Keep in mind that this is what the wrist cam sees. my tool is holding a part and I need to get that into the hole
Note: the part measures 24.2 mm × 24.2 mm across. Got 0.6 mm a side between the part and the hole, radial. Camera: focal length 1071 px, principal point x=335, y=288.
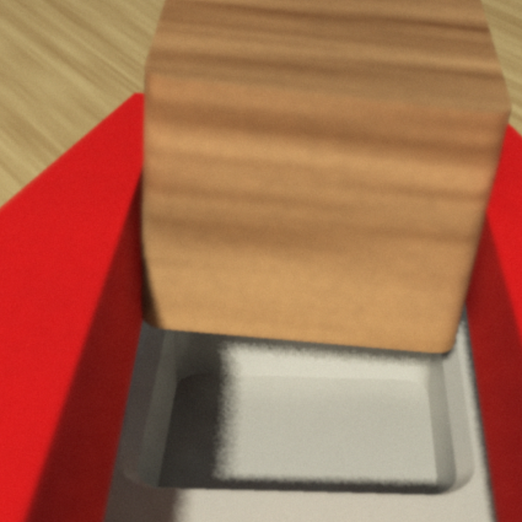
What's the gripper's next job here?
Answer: Swing the part's back end 4.9° to the left, pivoting on its leading end. Move the part 4.3 mm nearer to the camera. Then push it straight in.
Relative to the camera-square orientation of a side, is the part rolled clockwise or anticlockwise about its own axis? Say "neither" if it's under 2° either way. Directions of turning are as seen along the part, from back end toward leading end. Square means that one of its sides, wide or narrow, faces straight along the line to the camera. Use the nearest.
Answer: Anticlockwise
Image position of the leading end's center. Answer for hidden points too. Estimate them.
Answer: x=302, y=249
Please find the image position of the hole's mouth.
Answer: x=301, y=373
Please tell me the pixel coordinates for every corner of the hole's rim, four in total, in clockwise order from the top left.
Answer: x=172, y=283, x=436, y=291, x=460, y=483, x=131, y=475
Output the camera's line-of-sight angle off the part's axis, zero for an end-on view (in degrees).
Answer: 55.4
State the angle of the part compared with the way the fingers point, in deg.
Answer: 89.4
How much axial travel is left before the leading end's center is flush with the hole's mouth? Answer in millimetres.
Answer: 10.0 mm
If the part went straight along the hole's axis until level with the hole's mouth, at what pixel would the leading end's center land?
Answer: x=300, y=342
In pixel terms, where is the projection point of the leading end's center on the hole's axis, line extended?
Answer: x=303, y=278
